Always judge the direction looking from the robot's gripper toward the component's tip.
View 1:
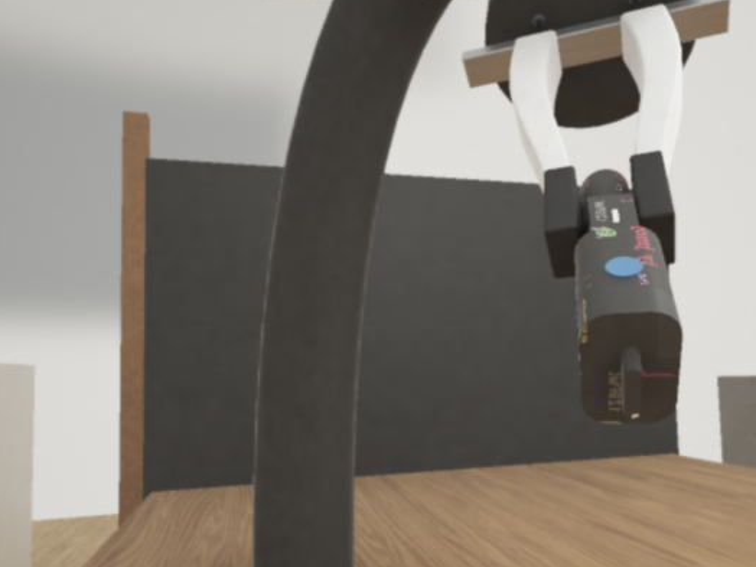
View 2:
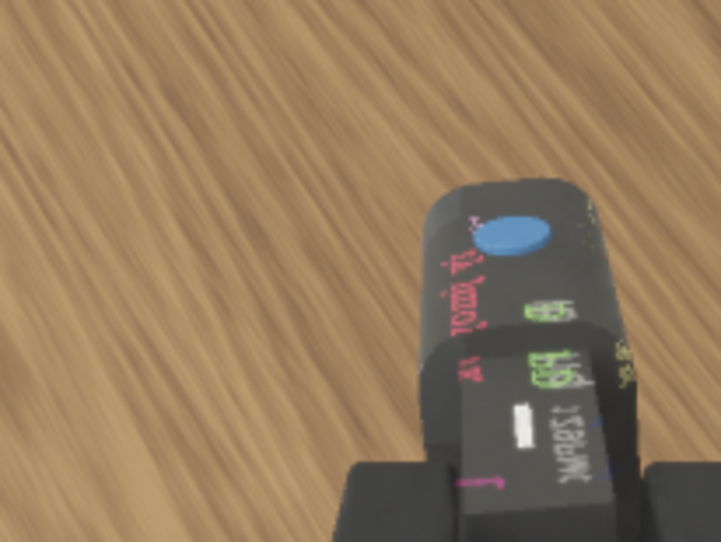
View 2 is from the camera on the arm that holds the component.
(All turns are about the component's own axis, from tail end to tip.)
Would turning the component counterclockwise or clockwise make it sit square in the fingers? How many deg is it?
5° clockwise

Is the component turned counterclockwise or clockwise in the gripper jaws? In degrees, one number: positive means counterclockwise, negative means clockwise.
+5
